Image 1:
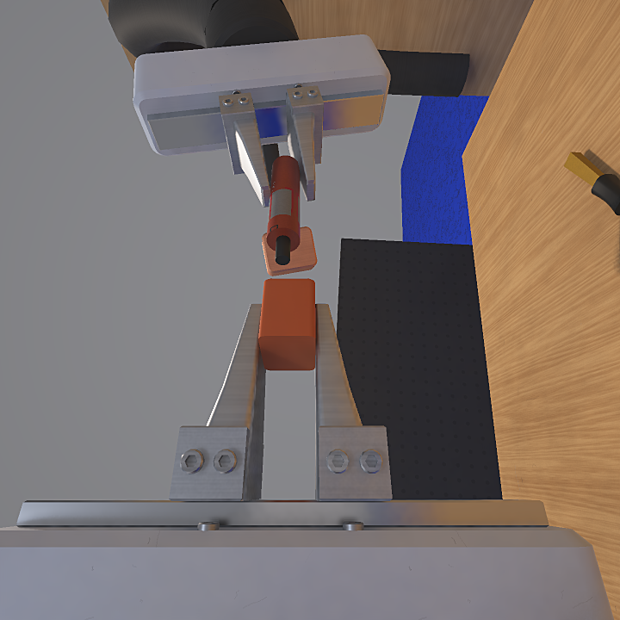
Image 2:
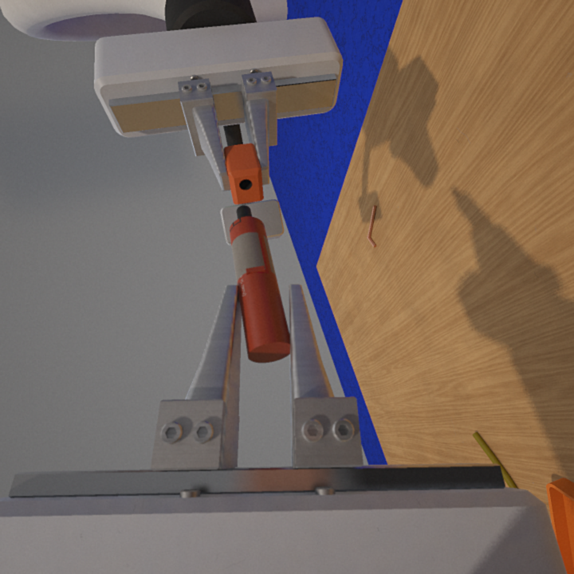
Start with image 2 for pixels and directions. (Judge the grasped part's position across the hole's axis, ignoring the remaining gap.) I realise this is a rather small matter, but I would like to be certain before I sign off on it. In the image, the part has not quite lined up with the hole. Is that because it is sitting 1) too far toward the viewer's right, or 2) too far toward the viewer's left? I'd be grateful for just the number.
2
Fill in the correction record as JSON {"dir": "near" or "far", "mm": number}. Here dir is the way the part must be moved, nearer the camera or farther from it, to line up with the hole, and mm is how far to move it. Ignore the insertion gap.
{"dir": "far", "mm": 9}
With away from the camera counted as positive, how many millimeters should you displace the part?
9 mm
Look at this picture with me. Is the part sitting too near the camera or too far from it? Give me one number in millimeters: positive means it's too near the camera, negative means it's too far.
+9 mm
